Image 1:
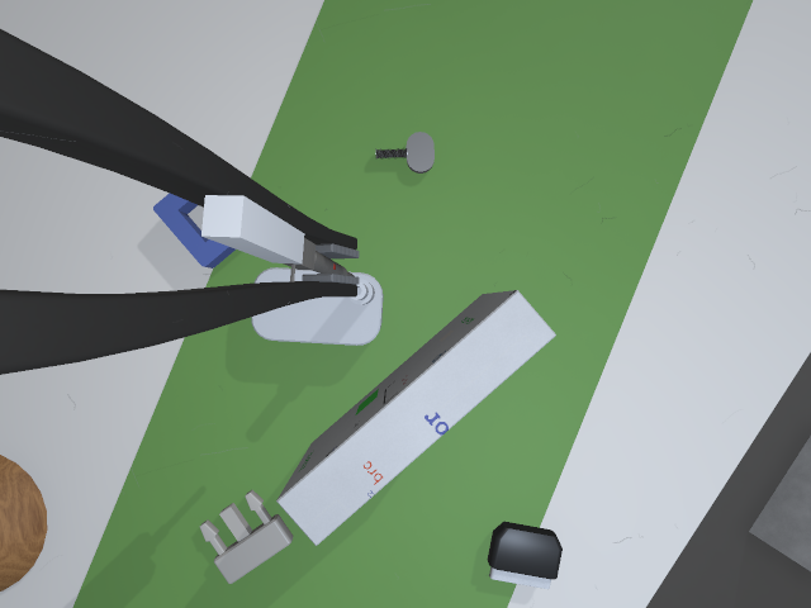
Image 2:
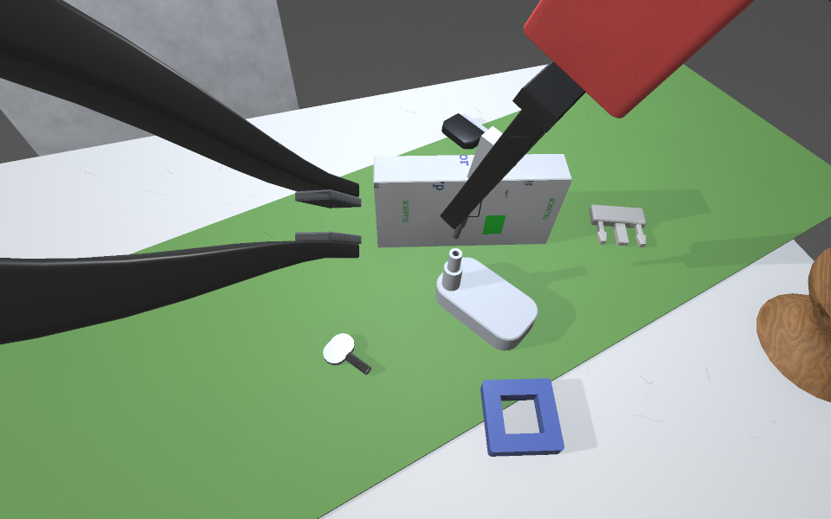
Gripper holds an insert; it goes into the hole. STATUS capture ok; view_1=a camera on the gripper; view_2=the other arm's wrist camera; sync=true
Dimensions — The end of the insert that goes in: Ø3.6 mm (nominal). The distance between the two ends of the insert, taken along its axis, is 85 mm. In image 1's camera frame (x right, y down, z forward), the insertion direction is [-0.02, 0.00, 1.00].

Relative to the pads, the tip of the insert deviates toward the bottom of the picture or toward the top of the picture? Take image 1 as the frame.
Down
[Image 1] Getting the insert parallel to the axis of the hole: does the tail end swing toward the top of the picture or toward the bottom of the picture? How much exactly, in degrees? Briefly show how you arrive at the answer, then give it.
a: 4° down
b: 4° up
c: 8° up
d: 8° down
Tip at (350, 278)
50 mm back along its center line: (299, 253)
If it were straight, that would be at (330, 267)
The difference has a component of 13.5 px toward the top of the picture
At about 3.8 px/mm, that's 13.5 / 3.8 = 3.6 mm
Its tail end leans asin(3.6 / 50) = 4° that way, so its tip points toward the bottom of the picture
So: a
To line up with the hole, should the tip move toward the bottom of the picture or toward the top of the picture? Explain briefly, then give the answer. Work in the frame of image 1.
Tip at (350, 278), hole at (356, 290)
Gap along the axis ≈ 20.6 mm
Pushed straight in, it lands at (356, 281)
Its miss has a component of 9.2 px toward the top of the picture
Scale that way ≈ 2.31 px/mm
Offset = 9.2 / 2.31 = 4.0 mm
So: Down
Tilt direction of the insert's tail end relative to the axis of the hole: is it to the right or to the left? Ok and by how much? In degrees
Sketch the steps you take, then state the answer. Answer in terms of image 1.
Tip at (350, 278)
50 mm back along its center line: (299, 253)
If it were straight, that would be at (330, 267)
The difference has a component of 31.0 px to the left
At about 3.82 px/mm, that's 31.0 / 3.82 = 8.1 mm
Its tail end leans asin(8.1 / 50) = 9° that way, so its tip points to the right
So: 9° left
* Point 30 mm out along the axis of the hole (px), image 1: (349, 288)
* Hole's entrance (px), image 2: (455, 253)
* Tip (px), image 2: (455, 236)
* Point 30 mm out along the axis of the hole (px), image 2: (460, 221)
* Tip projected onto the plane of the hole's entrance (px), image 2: (452, 257)
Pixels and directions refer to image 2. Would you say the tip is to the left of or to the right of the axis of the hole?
Left
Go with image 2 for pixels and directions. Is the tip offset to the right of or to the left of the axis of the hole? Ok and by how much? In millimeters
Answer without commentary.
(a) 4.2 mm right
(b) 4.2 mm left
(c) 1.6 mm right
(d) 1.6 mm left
d
